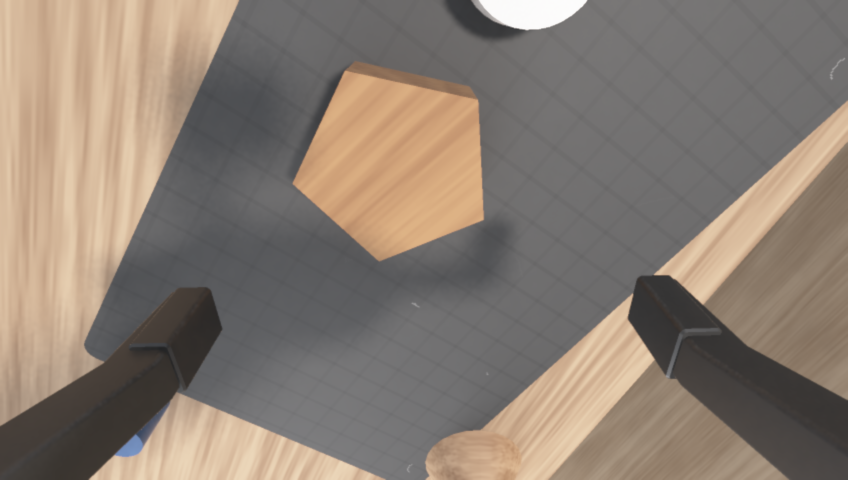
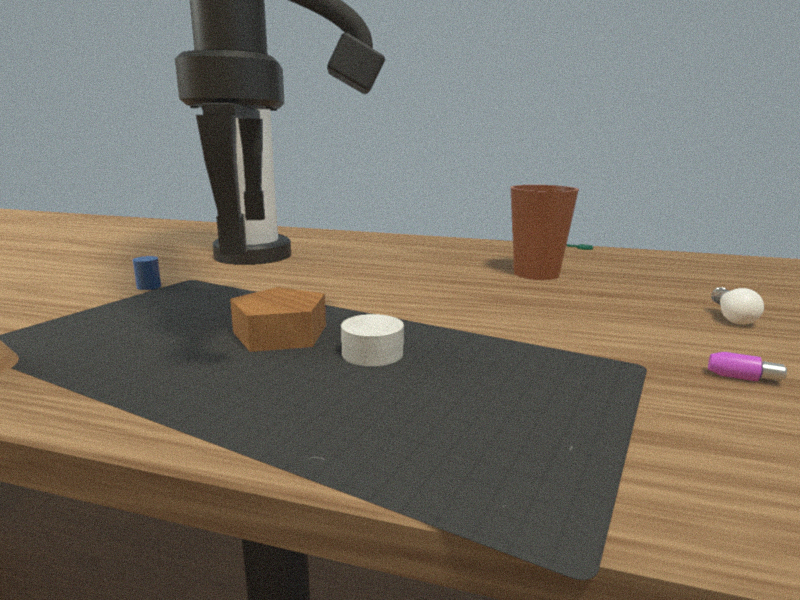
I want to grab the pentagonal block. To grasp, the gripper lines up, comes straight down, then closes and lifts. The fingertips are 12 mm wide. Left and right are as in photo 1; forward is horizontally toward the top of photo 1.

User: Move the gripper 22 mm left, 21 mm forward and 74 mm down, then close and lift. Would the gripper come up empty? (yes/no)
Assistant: no

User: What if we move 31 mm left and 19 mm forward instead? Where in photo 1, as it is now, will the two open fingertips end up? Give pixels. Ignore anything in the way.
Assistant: [72, 246] and [522, 234]

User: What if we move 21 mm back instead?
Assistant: [233, 367] and [615, 357]
